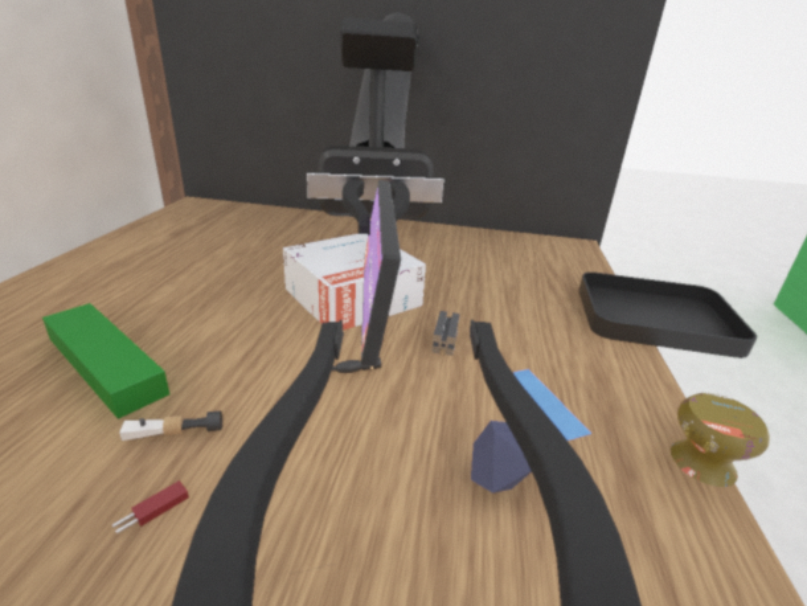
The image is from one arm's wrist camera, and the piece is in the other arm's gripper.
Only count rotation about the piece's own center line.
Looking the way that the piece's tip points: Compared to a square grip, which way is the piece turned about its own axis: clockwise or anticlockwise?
Anticlockwise
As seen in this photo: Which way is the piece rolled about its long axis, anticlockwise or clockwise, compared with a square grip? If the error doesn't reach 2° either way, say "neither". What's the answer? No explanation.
Clockwise
